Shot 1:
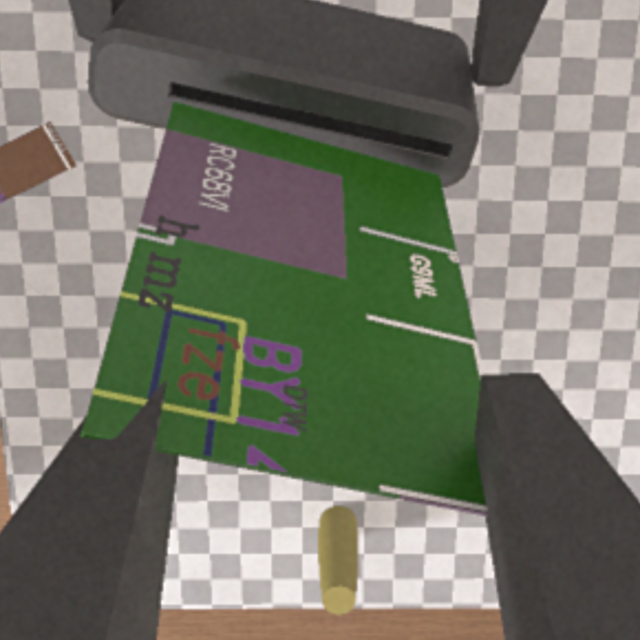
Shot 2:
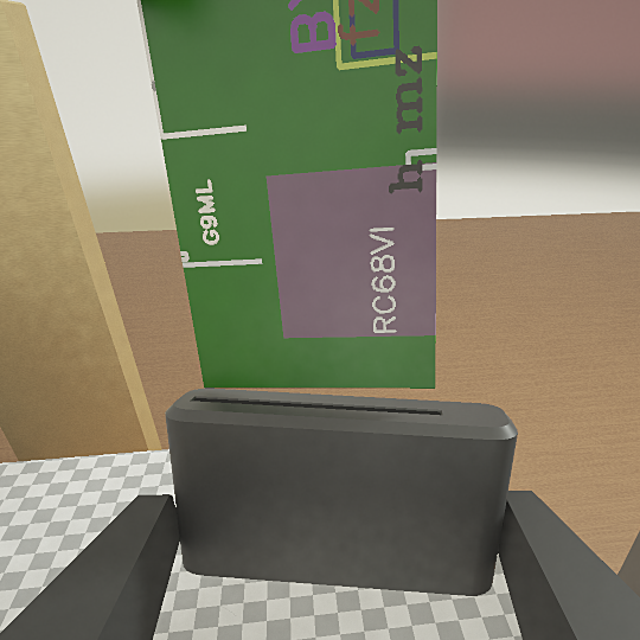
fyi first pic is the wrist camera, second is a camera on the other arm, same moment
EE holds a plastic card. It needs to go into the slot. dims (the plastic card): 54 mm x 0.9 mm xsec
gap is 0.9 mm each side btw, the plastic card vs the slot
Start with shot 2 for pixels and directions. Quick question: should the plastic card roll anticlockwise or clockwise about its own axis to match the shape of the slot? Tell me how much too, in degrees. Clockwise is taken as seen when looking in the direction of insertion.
anticlockwise, 6°
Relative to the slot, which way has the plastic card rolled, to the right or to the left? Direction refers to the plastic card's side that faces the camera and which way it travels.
left
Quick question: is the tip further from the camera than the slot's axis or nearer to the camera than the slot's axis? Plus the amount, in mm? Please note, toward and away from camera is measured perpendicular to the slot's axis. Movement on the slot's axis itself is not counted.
further, 2.6 mm
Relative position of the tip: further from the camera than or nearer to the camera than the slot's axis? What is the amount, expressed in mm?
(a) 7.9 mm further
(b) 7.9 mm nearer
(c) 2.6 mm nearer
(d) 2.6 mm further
d
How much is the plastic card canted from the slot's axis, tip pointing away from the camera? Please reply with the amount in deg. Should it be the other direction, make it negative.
-1
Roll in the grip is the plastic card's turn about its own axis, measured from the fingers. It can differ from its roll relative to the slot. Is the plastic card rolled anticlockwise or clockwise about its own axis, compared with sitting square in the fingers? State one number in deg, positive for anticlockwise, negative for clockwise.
-18
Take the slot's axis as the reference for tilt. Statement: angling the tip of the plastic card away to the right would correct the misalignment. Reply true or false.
false
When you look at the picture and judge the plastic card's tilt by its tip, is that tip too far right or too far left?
The tip is too far right.
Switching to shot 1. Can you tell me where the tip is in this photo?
(310, 140)
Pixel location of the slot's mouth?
(311, 120)
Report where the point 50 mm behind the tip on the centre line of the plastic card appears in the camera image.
(309, 297)
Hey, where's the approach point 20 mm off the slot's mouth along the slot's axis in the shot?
(301, 170)
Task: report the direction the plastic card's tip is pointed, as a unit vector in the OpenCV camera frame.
[-0.04, -0.58, 0.81]
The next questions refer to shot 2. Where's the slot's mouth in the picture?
(315, 405)
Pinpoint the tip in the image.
(315, 387)
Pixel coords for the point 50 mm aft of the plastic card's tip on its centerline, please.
(293, 136)
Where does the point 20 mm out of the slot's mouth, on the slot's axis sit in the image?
(315, 315)
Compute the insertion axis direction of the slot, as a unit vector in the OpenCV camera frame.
[-0.03, 0.93, 0.38]
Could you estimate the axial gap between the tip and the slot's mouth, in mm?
3.3 mm
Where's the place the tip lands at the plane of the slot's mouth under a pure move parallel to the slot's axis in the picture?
(315, 401)
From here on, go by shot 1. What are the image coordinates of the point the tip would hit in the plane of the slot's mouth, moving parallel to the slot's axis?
(311, 133)
